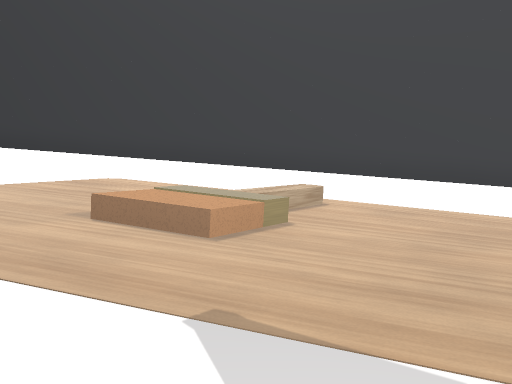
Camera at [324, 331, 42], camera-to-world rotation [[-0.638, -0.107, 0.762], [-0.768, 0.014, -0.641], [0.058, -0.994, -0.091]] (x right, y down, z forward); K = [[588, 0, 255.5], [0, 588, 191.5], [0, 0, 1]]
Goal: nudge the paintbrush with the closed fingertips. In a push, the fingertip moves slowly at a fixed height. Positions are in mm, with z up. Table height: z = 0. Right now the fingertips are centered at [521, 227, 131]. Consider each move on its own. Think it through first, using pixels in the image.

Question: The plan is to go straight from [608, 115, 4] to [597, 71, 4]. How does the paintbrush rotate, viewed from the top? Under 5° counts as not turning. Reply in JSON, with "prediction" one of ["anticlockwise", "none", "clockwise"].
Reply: Center of mass: [226, 203]
Path: [227, 199] to [291, 199]
Looking along the push, its line passes 41 mm left of the center of mass.
Pushing on the left turns it clockwise.
Answer: {"prediction": "clockwise"}

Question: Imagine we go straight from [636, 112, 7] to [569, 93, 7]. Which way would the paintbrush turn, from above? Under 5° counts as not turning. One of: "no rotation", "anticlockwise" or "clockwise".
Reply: Center of mass: [226, 203]
Path: [205, 190] to [297, 201]
Looking along the push, its line passes 46 mm left of the center of mass.
Pushing on the left turns it clockwise.
Answer: clockwise

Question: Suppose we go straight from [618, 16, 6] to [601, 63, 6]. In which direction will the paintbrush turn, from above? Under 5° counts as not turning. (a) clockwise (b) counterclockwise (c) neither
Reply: Center of mass: [226, 203]
Path: [327, 191] to [296, 195]
Looking along the push, its line passes 1 mm left of the center of mass.
That leaves almost no lever to turn it.
Answer: c

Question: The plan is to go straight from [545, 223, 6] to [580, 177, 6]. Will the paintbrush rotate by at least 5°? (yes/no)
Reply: Center of mass: [226, 203]
Path: [108, 218] to [162, 204]
Looking along the push, its line passes 27 mm left of the center of mass.
Pushing on the left turns it clockwise.
Answer: yes
